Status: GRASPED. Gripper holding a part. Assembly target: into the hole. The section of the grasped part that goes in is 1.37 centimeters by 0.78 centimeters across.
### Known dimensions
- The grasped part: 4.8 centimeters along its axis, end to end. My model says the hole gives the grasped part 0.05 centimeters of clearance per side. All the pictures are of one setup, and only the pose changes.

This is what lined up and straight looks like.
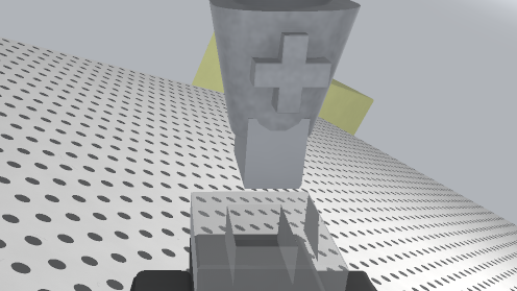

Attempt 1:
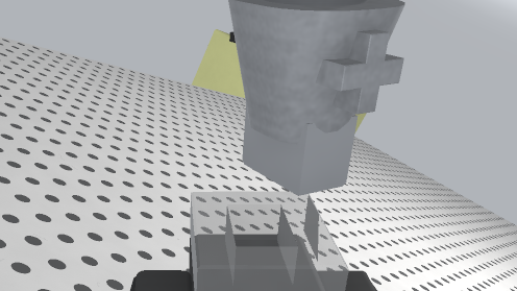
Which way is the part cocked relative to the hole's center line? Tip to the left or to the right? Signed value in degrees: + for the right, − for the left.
0
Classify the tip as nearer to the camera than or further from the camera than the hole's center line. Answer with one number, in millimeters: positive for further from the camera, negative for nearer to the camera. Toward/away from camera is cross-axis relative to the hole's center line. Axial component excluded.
-1.7
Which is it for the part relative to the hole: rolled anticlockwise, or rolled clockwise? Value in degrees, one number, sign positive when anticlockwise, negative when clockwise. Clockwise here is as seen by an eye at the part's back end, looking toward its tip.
26
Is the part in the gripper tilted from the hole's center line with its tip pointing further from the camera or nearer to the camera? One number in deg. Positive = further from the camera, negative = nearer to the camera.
0
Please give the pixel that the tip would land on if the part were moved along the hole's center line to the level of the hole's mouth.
[284, 230]
